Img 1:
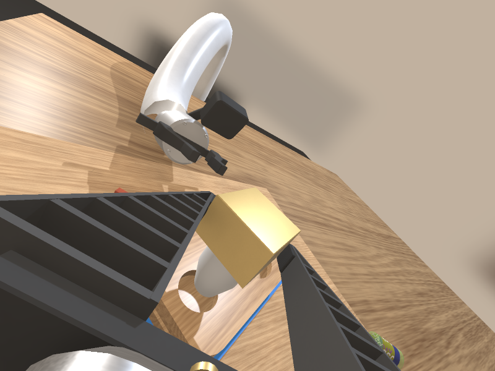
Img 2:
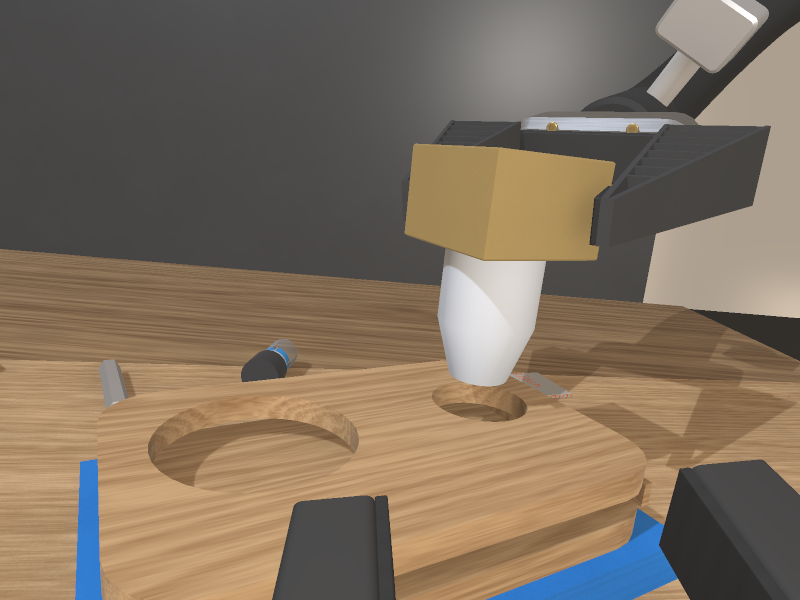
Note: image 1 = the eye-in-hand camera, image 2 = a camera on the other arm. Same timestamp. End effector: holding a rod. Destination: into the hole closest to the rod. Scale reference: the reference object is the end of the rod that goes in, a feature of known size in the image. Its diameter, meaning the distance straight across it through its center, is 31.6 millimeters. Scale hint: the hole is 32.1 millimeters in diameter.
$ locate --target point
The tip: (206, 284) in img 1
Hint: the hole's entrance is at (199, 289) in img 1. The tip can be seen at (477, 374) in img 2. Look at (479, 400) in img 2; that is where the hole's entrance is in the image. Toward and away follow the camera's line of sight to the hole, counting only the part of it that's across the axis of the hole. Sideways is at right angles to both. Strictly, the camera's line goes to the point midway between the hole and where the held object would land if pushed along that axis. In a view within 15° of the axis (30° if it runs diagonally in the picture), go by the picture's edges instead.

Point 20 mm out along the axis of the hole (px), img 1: (212, 274)
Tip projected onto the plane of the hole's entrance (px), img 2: (474, 399)
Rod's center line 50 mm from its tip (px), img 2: (499, 225)
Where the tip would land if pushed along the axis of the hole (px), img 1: (200, 290)
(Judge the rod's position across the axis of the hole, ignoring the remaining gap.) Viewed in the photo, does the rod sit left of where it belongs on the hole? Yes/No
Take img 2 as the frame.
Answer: Yes
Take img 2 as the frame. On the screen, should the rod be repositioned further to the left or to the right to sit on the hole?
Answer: It should be repositioned further to the right.
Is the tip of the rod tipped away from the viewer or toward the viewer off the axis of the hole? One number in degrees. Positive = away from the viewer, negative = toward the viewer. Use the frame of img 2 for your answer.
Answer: 2
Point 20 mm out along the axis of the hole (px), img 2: (486, 344)
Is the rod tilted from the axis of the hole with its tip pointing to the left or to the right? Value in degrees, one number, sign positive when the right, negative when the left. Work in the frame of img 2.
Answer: -1
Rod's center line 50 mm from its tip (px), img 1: (243, 238)
